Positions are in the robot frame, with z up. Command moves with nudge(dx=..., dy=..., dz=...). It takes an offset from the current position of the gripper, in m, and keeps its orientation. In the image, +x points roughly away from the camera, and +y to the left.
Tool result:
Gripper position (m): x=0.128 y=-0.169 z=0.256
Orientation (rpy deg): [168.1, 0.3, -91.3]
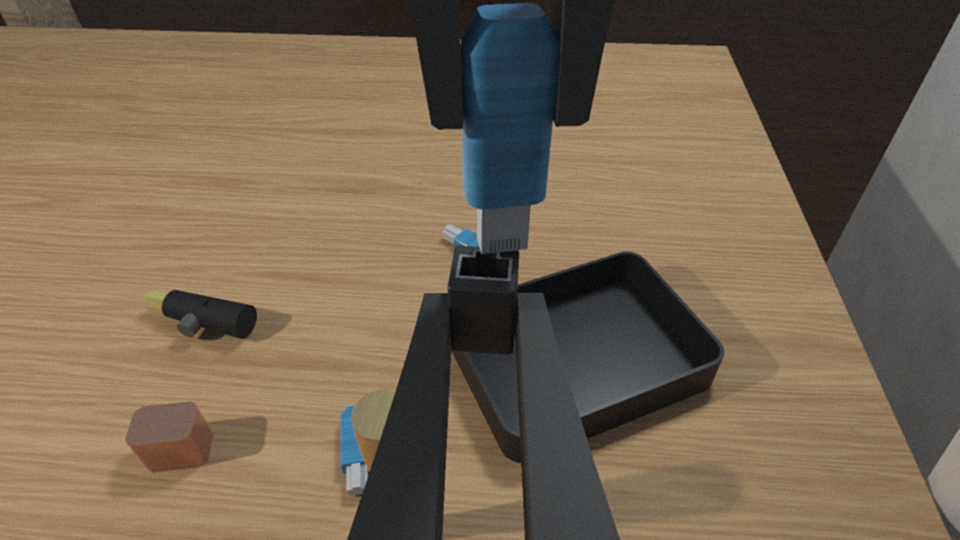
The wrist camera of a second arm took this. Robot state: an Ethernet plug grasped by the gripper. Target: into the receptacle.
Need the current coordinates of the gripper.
x=0.128 y=-0.169 z=0.256
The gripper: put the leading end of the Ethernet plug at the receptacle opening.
nudge(dx=-0.006, dy=0.005, dz=-0.002)
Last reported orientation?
[168.1, 0.3, -91.3]
